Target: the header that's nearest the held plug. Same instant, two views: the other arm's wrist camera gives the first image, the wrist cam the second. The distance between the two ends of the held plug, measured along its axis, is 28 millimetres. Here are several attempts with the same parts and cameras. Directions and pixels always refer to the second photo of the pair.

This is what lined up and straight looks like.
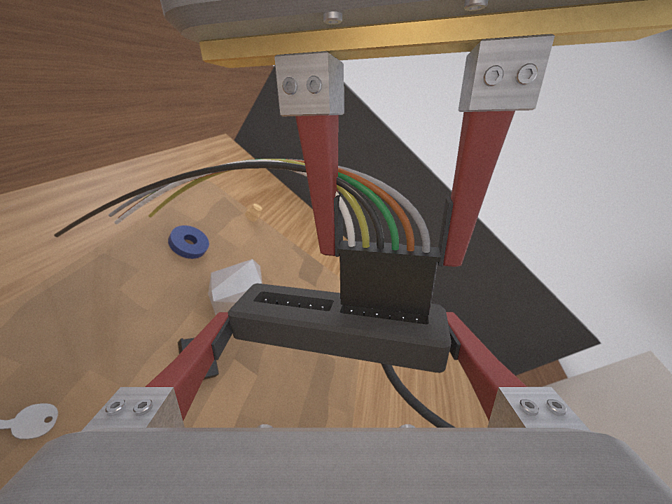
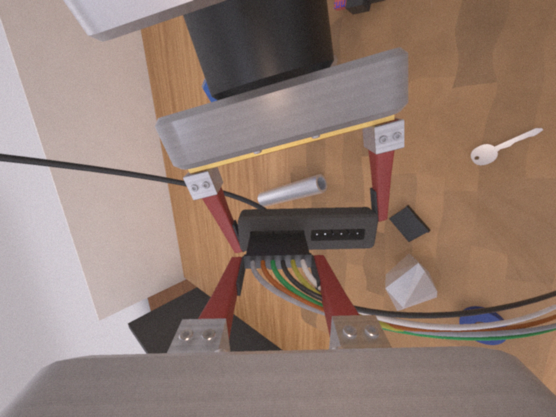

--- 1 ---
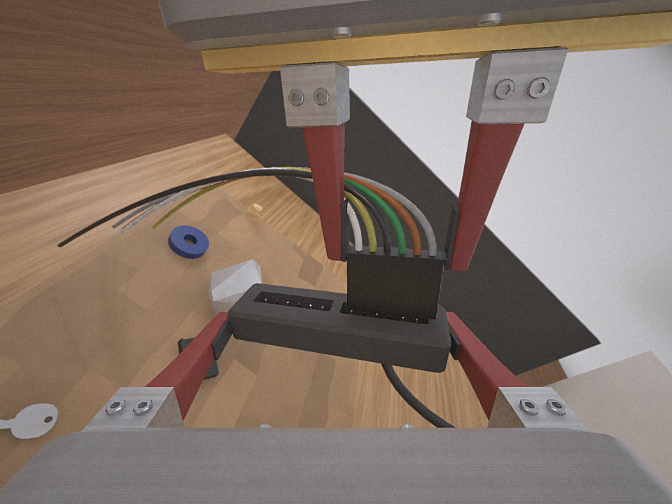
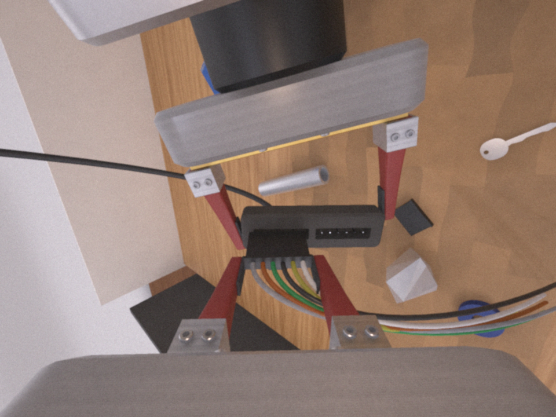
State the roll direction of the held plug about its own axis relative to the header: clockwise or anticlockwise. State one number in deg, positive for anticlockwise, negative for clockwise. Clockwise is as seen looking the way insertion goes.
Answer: +1
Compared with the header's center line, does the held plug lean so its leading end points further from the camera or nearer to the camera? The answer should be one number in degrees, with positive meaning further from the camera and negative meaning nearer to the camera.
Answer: -3
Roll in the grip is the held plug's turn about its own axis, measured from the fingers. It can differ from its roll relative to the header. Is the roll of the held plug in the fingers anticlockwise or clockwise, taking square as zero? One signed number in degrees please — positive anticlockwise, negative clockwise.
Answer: 0
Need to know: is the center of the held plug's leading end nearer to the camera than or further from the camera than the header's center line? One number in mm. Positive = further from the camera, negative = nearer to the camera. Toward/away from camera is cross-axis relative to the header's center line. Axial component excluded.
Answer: 0
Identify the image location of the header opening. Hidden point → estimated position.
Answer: [281, 234]
